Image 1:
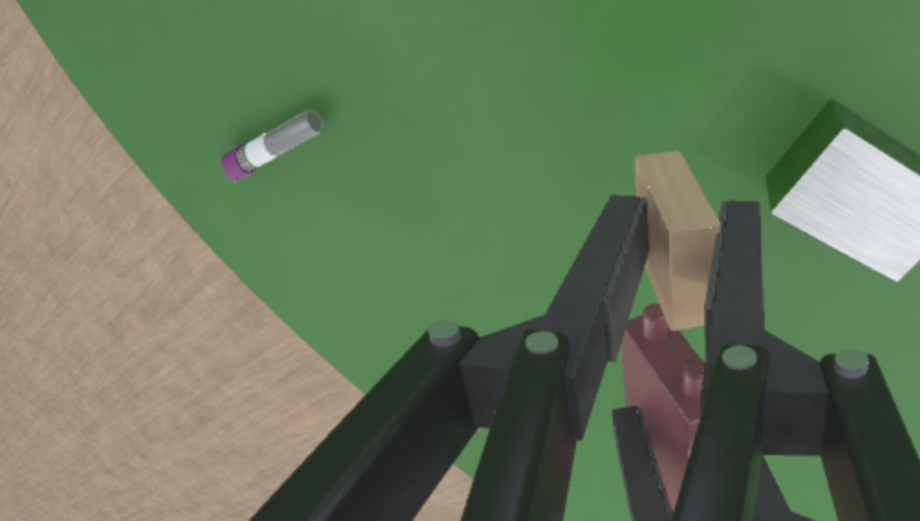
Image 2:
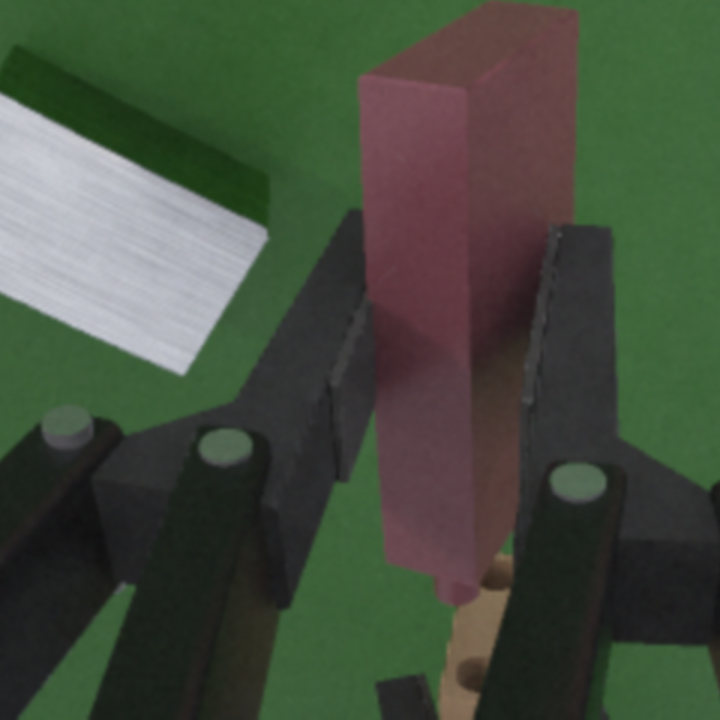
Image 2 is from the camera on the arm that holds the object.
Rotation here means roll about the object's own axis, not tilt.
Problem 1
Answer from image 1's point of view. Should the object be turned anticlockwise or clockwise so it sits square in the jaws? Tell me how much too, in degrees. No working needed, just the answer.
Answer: clockwise, 15°

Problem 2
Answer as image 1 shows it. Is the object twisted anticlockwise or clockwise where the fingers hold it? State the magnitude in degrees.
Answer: anticlockwise, 15°

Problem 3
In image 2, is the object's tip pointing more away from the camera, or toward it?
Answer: away

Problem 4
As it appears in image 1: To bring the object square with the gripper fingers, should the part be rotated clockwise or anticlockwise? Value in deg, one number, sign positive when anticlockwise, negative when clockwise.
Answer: -15
